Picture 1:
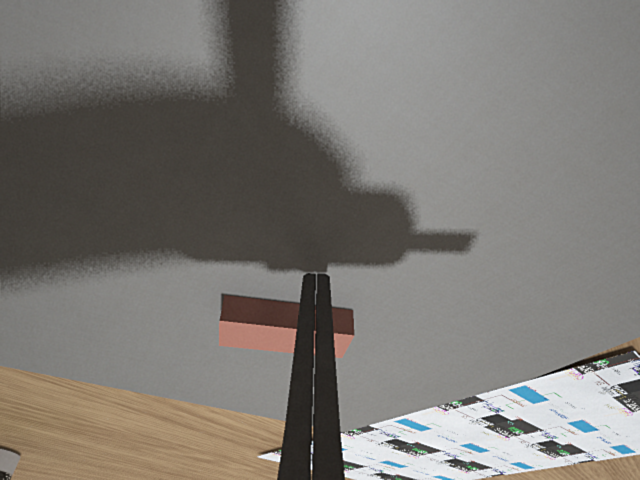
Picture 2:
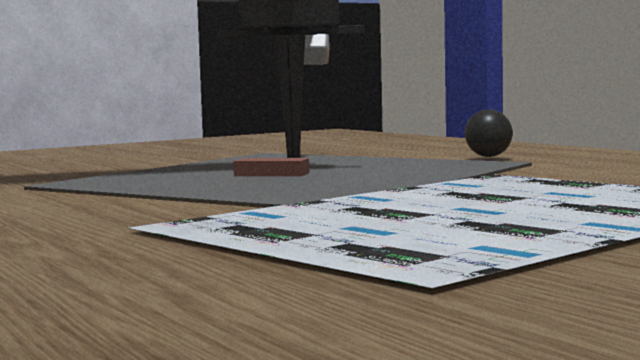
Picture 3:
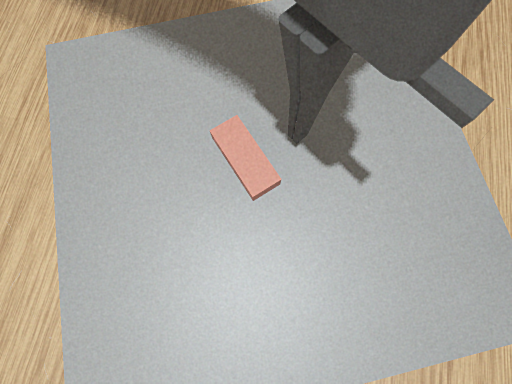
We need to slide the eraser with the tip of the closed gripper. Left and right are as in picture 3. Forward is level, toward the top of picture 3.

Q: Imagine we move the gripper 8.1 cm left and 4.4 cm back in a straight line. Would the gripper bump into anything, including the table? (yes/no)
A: yes
